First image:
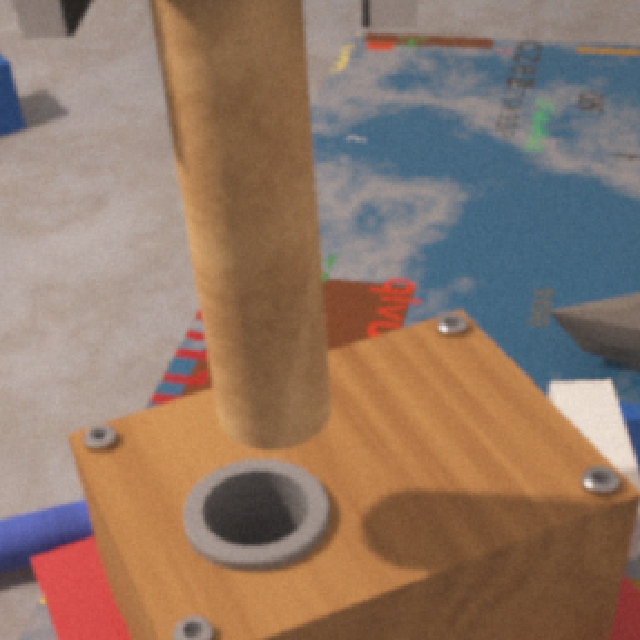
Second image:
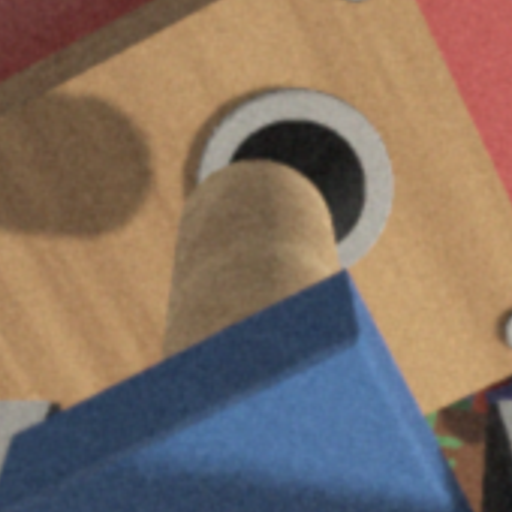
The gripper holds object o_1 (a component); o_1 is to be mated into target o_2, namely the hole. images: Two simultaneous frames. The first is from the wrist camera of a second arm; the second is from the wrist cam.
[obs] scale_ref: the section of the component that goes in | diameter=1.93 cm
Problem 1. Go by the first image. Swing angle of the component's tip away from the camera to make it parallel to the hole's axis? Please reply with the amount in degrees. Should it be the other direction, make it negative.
0
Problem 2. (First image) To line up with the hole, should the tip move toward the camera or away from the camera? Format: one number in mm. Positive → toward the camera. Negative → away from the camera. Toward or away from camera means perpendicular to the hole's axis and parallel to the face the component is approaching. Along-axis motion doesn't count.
-0.8
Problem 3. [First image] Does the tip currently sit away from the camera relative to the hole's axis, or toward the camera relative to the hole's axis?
toward
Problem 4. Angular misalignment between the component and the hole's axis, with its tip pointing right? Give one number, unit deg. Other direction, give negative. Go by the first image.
1
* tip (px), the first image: [275, 420]
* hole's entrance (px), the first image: [255, 507]
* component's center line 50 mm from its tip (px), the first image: [243, 148]
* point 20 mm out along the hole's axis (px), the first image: [245, 425]
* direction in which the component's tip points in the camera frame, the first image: [0.08, 0.71, 0.70]
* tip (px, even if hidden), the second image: [254, 232]
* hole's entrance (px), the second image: [294, 190]
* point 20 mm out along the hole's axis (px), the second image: [296, 230]
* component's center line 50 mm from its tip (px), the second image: [259, 373]
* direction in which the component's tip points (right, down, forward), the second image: [-0.02, -0.39, 0.92]
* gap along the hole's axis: 21.2 mm
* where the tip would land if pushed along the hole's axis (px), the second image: [256, 190]
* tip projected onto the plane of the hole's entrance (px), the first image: [283, 507]
